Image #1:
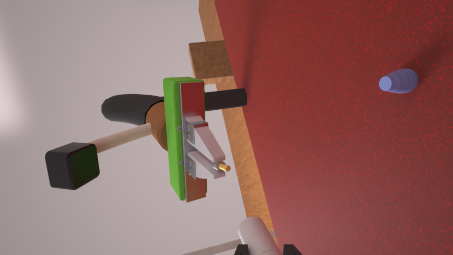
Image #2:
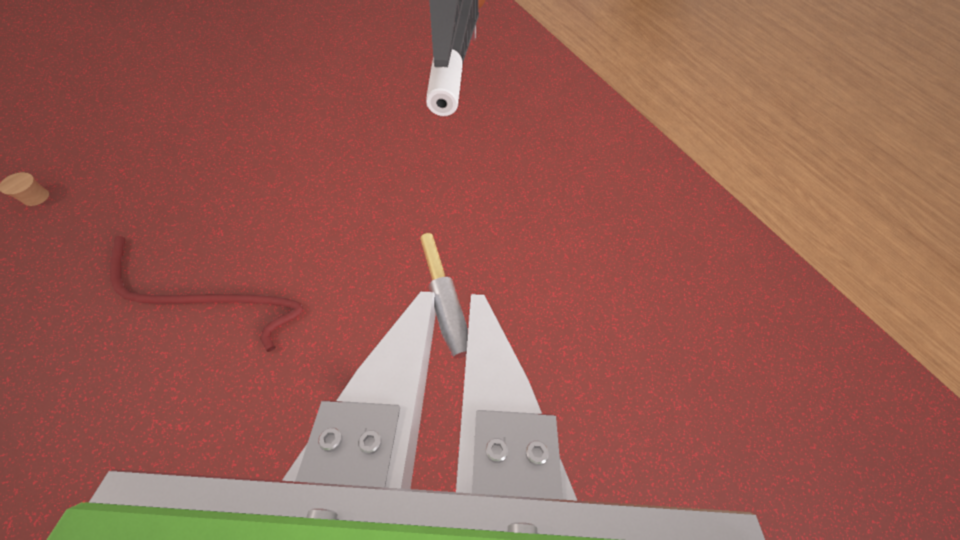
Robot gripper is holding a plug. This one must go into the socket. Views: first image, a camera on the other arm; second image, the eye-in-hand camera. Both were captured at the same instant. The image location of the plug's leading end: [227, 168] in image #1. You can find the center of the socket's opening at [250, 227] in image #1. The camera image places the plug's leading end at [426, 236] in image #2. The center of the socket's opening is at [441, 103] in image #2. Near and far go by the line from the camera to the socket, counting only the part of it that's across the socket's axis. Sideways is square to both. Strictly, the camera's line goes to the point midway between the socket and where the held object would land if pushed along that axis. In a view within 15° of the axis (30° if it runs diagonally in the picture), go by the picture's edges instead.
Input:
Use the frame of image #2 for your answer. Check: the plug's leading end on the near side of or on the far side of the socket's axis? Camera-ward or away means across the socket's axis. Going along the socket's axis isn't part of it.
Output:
far side
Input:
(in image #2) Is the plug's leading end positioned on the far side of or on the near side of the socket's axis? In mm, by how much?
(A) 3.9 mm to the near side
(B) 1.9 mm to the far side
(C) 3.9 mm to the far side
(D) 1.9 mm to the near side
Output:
C
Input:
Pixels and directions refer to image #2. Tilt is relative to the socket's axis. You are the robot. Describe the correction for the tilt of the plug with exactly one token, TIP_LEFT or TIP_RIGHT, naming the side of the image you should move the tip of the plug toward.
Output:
TIP_RIGHT
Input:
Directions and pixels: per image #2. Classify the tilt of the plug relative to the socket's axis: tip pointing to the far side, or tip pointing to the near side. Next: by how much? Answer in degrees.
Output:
6 degrees to the far side
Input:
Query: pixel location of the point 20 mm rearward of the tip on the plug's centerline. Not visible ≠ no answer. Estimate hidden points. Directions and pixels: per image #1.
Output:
[220, 165]
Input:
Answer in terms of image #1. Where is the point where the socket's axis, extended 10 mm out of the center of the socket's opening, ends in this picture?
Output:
[243, 213]
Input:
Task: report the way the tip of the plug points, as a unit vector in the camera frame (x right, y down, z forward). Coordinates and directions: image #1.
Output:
[0.26, -0.07, -0.96]
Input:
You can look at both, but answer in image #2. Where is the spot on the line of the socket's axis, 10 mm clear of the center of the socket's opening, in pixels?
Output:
[439, 122]
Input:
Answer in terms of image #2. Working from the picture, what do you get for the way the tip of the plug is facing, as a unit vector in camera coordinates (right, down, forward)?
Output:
[-0.29, -0.84, 0.47]
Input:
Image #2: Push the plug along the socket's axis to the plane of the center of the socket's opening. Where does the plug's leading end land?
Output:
[442, 112]
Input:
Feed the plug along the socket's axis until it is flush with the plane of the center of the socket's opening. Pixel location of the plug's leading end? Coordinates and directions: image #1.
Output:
[259, 226]
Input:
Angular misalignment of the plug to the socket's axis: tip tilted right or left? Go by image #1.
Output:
right
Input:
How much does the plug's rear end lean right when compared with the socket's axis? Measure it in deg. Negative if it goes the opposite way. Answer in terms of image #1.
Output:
-11
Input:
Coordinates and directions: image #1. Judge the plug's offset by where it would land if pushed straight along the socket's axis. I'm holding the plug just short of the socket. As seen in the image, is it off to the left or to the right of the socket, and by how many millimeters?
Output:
To the right, 3.5 mm
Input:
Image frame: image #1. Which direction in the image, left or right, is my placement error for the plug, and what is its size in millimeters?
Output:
Right, 3.5 mm
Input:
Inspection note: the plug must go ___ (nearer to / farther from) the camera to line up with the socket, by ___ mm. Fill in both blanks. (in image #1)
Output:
Nearer to, 1.8 mm
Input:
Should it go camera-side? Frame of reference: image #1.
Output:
Yes.
